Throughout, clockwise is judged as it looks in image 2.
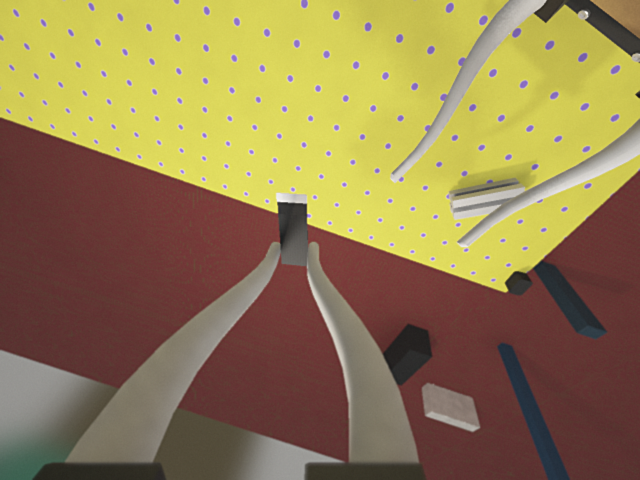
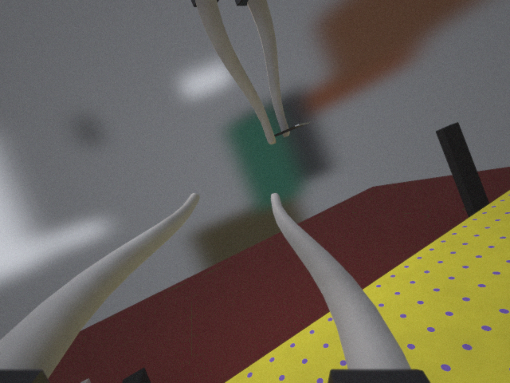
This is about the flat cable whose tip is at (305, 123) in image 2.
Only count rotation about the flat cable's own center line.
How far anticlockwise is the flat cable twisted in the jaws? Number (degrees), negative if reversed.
-10.4
